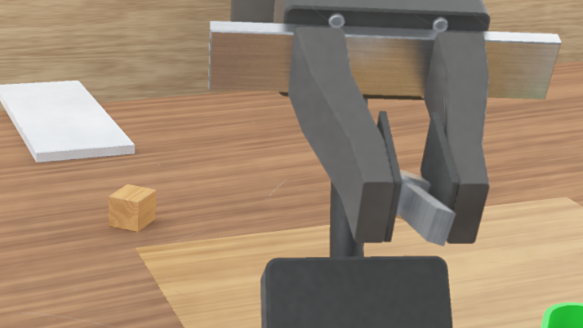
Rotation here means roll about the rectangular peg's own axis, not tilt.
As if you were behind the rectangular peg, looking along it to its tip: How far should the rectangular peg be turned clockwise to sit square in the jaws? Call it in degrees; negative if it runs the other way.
16
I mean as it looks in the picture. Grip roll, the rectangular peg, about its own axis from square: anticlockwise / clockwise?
clockwise
